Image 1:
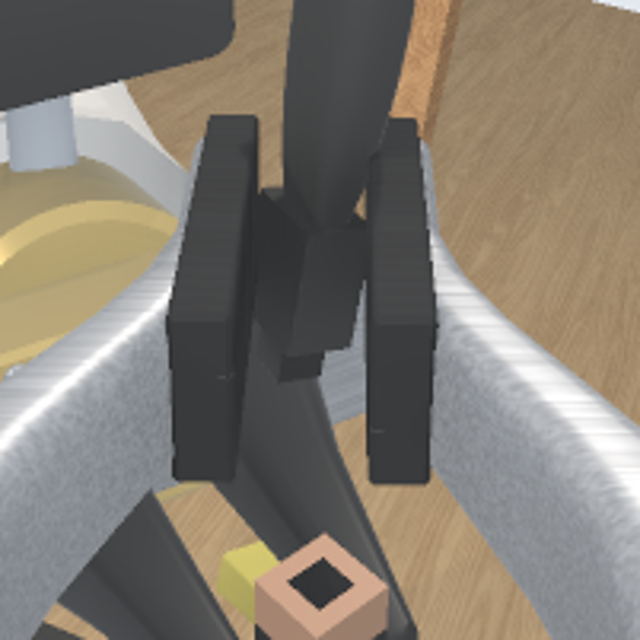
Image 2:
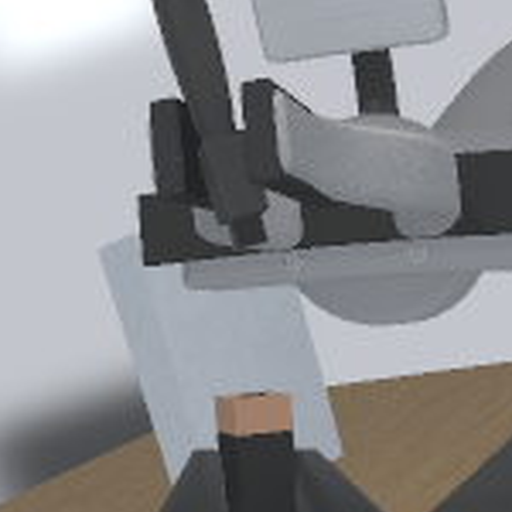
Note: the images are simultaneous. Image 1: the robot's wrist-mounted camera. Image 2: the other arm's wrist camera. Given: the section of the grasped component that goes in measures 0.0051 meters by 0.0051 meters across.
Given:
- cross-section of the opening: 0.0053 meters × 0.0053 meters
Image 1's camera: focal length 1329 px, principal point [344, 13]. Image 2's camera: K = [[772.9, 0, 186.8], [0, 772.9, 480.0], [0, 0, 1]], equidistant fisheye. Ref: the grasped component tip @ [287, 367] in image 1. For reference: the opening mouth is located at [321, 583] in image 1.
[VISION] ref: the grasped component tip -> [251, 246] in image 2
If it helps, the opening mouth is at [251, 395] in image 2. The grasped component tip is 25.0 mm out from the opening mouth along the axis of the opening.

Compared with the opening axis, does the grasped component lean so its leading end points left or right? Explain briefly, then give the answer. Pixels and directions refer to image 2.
Leading end at [251, 246]
30 mm back along its center line: [201, 76]
If it were straight, that would be at [235, 73]
The difference has a component of 33.6 px left
At about 6.06 px/mm, that's 33.6 / 6.06 = 5.5 mm
Its back end leans asin(5.5 / 30) = 11° that way, so its leading end points right
So: Right

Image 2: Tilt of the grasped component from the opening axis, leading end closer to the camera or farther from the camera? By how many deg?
3° farther

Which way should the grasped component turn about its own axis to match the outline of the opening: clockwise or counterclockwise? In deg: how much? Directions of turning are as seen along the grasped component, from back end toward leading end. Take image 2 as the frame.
14° counterclockwise

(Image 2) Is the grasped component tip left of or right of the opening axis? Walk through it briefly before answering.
Leading end at [251, 246], opening at [251, 395]
Gap along the axis ≈ 25.0 mm
Pushed straight in, it lands at [263, 397]
Its miss has a component of 11.2 px right
Scale that way ≈ 5.93 px/mm
Offset = 11.2 / 5.93 = 1.9 mm
So: Right

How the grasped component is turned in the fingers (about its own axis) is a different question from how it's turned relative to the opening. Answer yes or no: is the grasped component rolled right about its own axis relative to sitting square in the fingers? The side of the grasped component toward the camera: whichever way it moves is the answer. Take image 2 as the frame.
Yes

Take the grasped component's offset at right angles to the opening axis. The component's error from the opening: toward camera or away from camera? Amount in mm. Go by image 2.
Toward camera, 5.5 mm.

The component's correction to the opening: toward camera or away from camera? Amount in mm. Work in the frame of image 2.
Away from camera, 5.5 mm.
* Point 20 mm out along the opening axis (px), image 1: [322, 435]
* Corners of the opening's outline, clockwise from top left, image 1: [286, 581], [323, 557], [355, 584], [318, 611]
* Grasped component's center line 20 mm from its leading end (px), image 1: [319, 192]
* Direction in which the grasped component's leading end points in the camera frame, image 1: [-0.17, 0.95, 0.27]
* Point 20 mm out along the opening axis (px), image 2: [242, 279]
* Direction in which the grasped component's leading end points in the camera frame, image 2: [0.27, 0.94, 0.22]
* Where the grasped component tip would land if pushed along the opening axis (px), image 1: [288, 551]
